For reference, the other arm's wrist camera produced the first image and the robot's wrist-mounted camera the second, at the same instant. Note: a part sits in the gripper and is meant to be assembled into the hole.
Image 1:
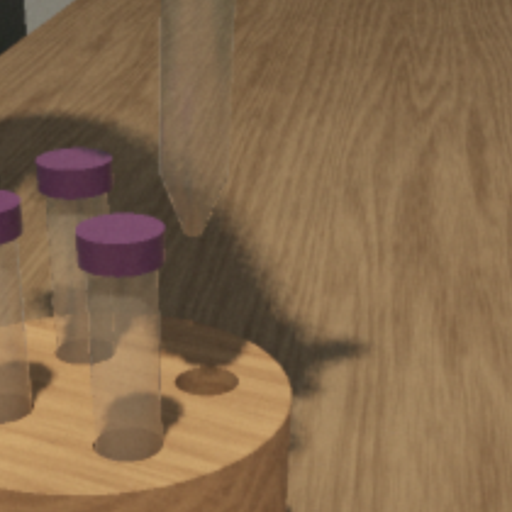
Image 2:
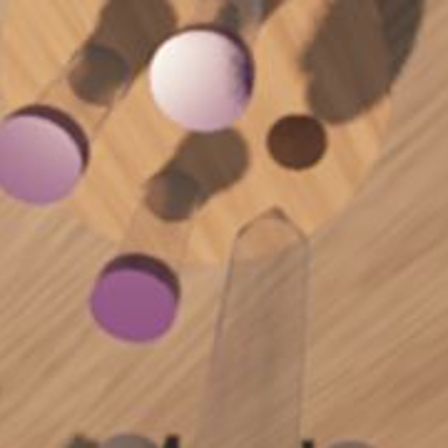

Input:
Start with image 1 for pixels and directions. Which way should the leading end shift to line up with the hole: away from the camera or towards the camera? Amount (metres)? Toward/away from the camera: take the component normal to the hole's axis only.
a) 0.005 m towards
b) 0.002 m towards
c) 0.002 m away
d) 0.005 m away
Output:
c
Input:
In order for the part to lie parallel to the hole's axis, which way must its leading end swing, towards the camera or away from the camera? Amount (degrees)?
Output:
towards, 4 degrees
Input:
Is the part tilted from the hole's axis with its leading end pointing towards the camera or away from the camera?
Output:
away
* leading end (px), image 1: (193, 233)
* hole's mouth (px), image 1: (206, 381)
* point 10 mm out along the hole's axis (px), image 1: (206, 347)
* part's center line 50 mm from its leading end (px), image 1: (197, 24)
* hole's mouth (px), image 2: (297, 142)
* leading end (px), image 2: (275, 213)
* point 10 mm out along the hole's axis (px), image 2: (296, 157)
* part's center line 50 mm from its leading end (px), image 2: (256, 366)
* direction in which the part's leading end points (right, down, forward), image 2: [0.07, -0.52, 0.85]
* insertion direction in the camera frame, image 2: [0.05, -0.46, 0.89]
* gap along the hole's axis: 0.042 m
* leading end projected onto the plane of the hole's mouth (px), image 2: (282, 140)
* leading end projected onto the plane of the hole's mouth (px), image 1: (193, 384)
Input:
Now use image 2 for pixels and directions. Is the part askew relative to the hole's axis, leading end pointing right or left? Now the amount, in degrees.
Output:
right, 1 degree
